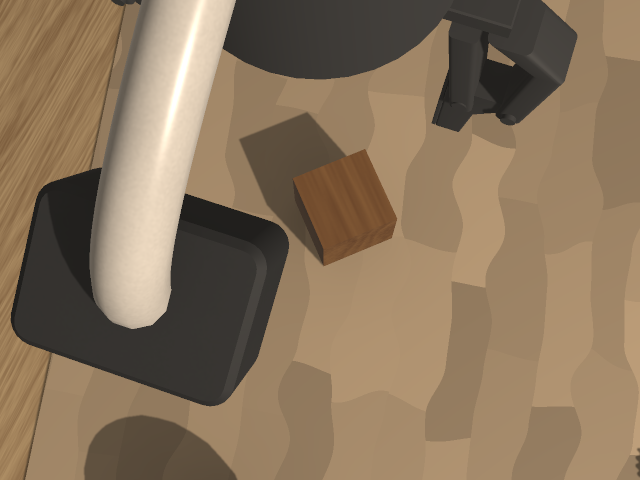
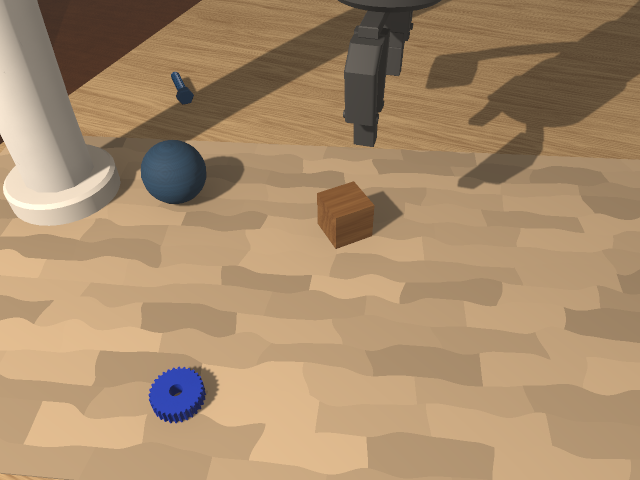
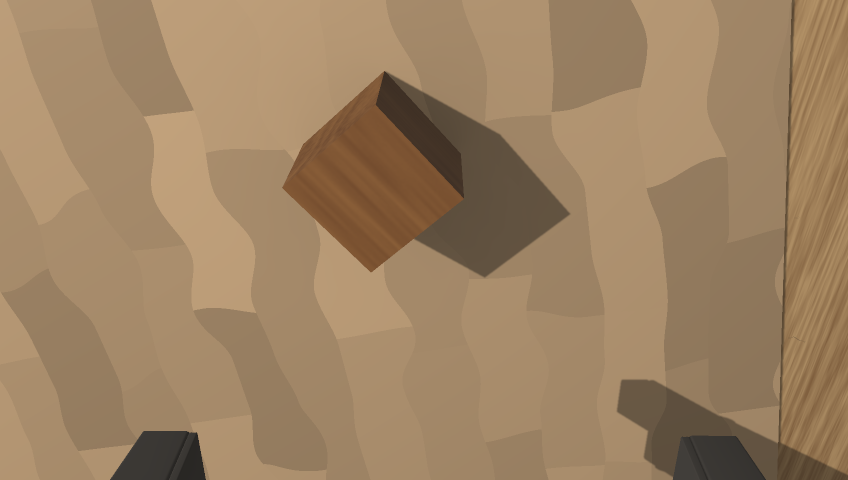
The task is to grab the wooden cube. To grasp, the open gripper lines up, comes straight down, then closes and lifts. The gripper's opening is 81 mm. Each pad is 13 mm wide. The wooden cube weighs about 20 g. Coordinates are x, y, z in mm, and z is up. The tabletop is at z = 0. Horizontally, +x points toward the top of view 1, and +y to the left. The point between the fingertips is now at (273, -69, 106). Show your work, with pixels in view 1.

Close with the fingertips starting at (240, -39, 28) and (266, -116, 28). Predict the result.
Open fingertips: (245, 227) and (434, 165)
Their height above the table: 28 mm
Way in: clear.
The fingers overlap it by 4 mm from their tips.
Width at the pads: 32 mm
Once gripped, the pads press on it head-on.
Weight: about 20 g
Center of mass: (343, 209), 2 mm horizontally from the middle of where it's gripped
The pads can hold that.
Answer: It's held firmly, and lifts cleanly.
